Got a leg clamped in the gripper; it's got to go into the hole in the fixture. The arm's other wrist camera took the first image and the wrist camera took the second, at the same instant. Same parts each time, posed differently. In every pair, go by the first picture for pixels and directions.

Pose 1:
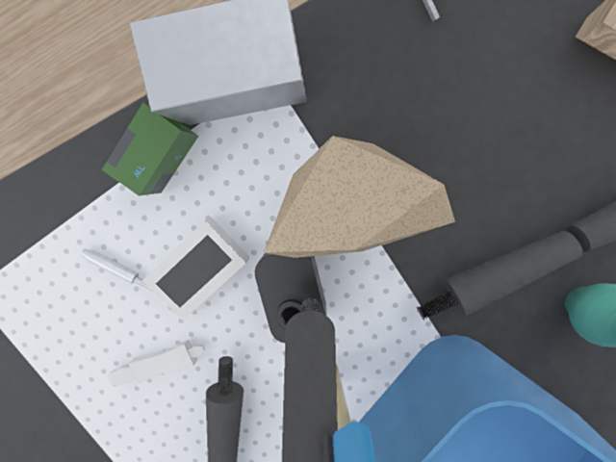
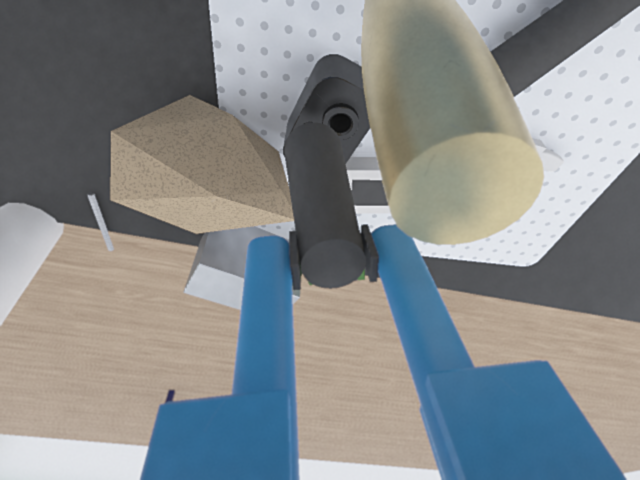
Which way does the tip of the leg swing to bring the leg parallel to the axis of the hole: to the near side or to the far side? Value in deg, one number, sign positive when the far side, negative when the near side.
+12
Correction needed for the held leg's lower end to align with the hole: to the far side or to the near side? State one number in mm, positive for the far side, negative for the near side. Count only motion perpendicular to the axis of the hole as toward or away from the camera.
+12
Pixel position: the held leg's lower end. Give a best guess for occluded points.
(310, 304)

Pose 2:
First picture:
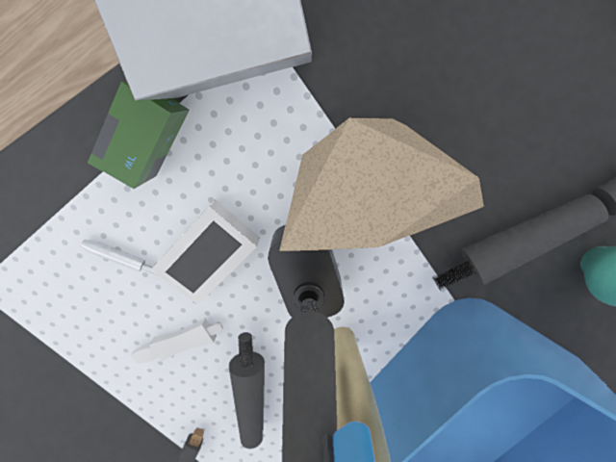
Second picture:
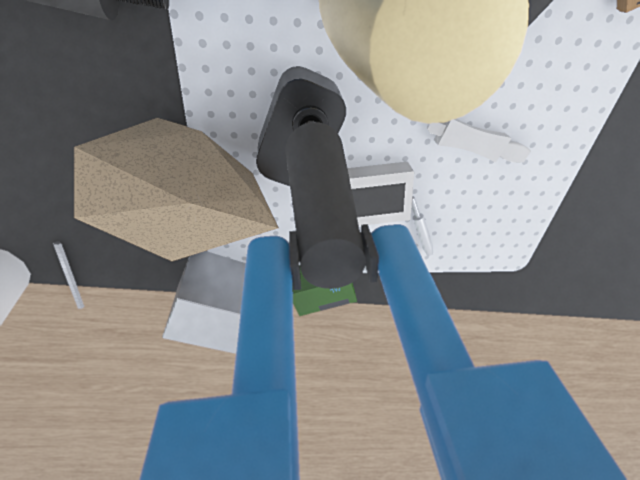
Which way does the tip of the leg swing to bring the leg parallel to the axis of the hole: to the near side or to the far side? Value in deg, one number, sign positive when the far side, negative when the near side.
0
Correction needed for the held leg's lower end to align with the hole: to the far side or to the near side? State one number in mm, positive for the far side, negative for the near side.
0
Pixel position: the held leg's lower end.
(309, 305)

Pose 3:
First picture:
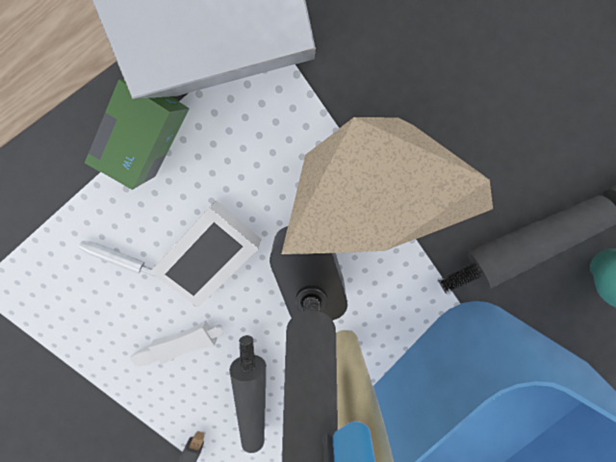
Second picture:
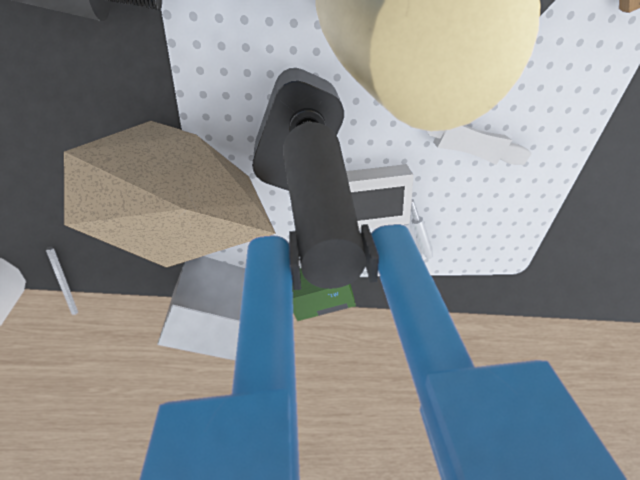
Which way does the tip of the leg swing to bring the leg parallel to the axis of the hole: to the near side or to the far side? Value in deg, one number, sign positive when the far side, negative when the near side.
0
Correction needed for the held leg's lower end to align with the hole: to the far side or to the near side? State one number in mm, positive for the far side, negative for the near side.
0
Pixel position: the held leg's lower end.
(311, 304)

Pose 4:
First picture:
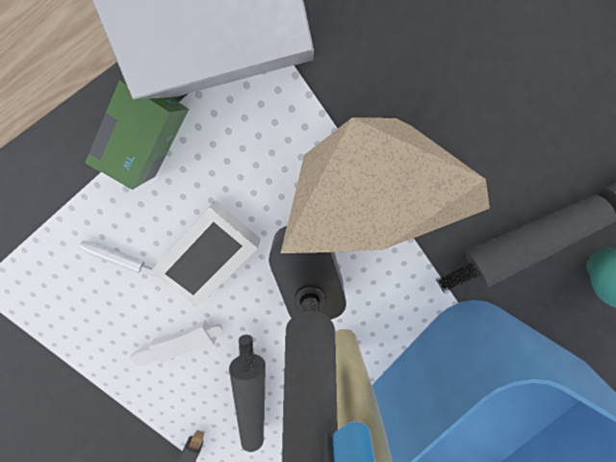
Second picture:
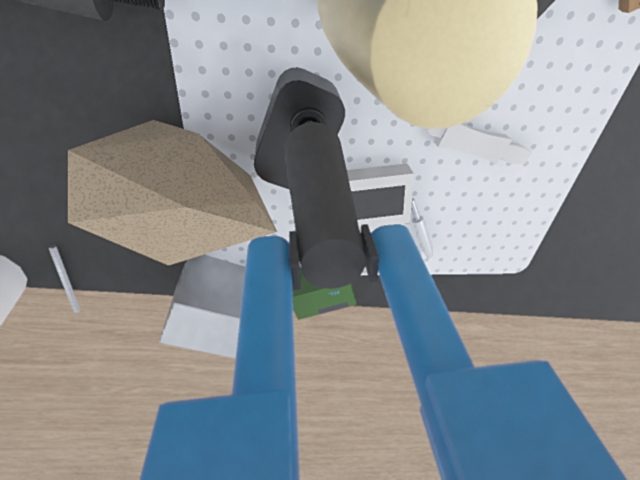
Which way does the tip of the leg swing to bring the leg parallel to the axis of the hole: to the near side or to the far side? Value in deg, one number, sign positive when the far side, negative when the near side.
0
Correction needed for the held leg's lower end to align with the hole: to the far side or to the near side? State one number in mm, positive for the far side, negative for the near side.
0
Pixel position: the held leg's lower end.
(310, 304)

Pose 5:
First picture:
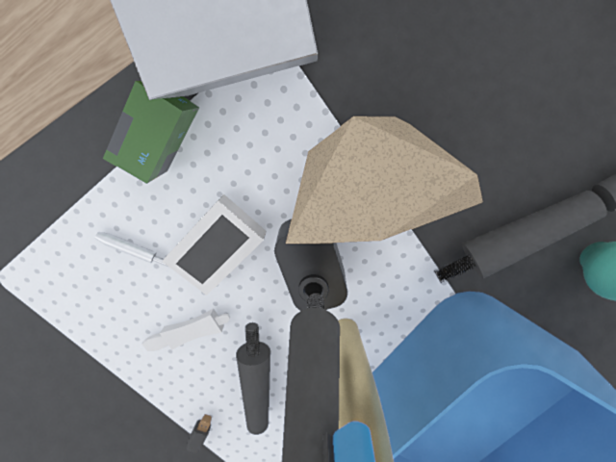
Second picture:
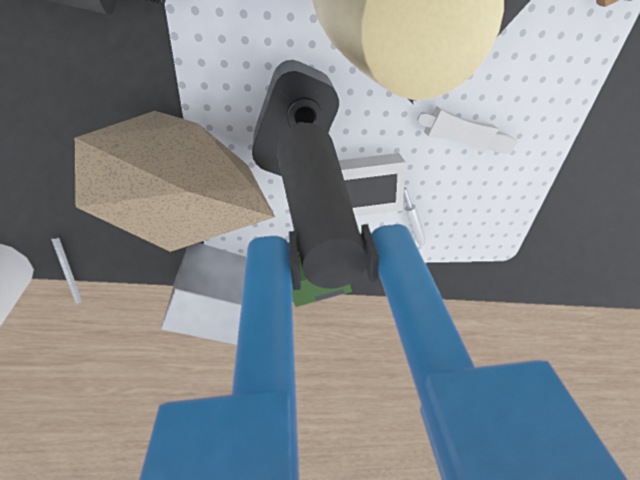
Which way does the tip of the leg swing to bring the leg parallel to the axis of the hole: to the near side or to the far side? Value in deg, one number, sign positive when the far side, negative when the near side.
+1
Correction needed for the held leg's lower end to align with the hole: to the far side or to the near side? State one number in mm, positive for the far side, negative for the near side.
+3
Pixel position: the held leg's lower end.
(315, 300)

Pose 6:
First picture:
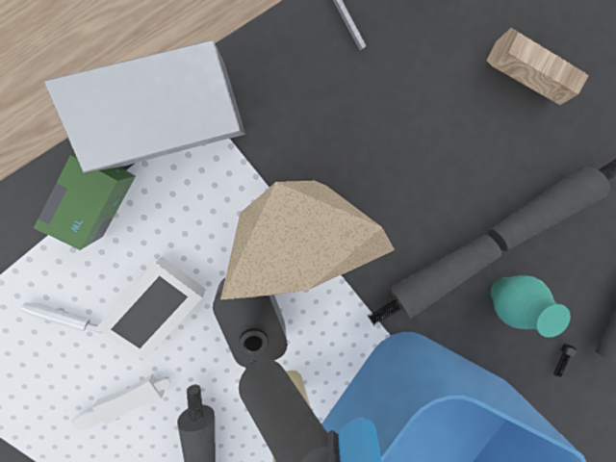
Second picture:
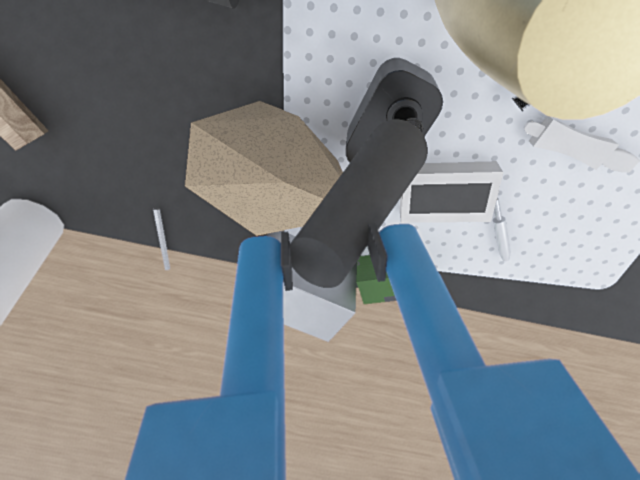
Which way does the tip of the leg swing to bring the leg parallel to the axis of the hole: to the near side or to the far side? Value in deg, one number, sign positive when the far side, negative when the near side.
-16
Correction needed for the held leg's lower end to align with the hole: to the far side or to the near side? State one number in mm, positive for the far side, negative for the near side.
-3
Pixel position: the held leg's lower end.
(253, 368)
